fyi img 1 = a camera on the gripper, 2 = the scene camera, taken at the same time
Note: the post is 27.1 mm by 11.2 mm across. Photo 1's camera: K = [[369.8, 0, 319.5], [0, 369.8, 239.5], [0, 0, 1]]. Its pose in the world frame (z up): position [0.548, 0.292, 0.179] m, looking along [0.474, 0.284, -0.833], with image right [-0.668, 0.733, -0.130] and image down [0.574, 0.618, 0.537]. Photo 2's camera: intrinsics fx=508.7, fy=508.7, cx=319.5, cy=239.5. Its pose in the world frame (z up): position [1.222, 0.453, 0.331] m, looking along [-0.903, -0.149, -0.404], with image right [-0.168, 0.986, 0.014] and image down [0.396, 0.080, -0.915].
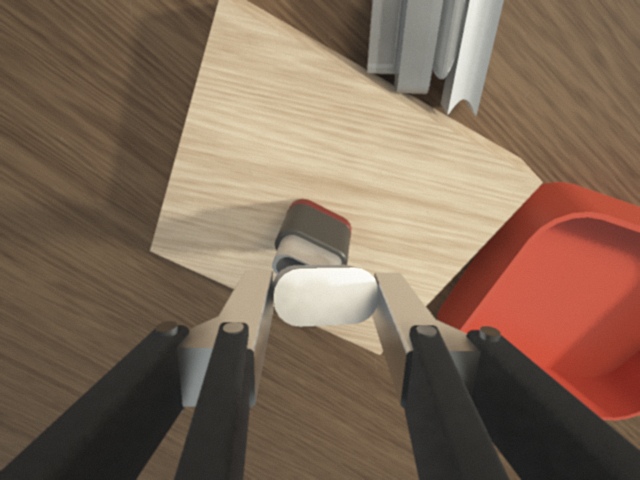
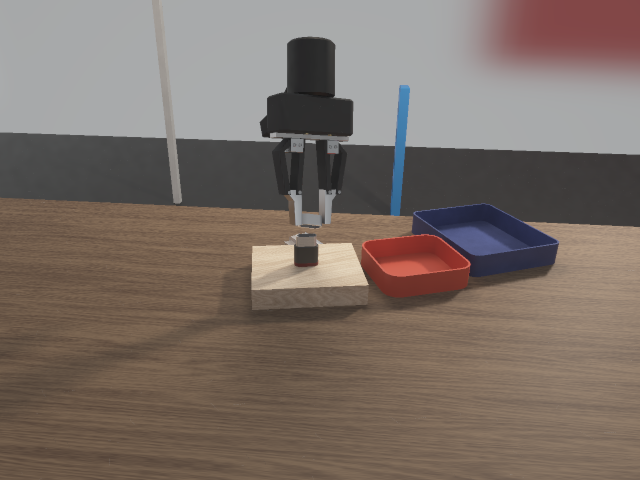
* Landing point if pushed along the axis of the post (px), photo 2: (309, 233)
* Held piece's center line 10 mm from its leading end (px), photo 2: (309, 219)
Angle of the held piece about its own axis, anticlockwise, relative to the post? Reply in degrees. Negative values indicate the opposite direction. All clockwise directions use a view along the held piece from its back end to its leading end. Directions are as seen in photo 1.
25
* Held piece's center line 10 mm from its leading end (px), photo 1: (325, 294)
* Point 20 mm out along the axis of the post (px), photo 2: (306, 220)
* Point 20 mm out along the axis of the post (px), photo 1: (295, 312)
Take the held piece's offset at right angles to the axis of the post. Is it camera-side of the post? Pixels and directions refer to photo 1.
Yes.
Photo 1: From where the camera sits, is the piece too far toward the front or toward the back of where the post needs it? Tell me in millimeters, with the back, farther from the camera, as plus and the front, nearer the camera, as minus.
-3 mm
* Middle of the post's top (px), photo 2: (306, 235)
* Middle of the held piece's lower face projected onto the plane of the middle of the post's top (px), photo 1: (323, 272)
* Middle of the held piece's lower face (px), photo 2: (309, 226)
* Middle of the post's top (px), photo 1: (305, 275)
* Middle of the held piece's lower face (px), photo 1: (319, 290)
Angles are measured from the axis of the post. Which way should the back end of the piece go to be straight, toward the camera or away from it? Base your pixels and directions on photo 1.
Away from the camera, by 35°.
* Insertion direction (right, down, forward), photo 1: [0.13, -0.54, 0.83]
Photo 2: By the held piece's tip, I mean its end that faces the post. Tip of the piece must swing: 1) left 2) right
1
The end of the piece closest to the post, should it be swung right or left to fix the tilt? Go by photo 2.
It should be swung left.
